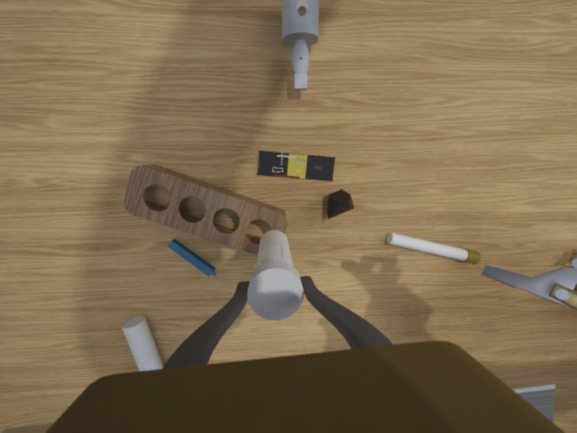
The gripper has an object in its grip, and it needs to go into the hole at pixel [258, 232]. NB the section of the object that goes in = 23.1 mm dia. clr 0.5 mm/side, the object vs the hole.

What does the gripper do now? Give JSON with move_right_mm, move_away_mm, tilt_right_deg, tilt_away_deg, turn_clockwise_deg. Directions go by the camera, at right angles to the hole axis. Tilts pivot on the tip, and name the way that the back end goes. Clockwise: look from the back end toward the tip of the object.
{"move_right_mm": -13.5, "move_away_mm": -0.4, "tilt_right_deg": 0, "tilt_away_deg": 2, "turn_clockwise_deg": 0}
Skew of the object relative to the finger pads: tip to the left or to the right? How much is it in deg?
right, 1.1°
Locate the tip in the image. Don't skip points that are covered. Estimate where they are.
(273, 243)
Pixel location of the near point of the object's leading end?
(274, 231)
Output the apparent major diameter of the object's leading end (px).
25 px
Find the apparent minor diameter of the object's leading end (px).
24 px
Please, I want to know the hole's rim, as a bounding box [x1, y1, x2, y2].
[245, 219, 271, 244]
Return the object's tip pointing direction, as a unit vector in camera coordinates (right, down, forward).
[-0.05, -0.21, 0.98]
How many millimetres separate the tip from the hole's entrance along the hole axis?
Can't tell exactly from this far: roughly 13 to 39 mm. A closer look would help.
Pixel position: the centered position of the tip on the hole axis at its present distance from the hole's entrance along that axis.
(257, 241)
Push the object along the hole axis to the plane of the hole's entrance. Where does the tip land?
(273, 233)
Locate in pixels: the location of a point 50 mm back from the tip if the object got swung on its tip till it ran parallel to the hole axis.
(274, 267)
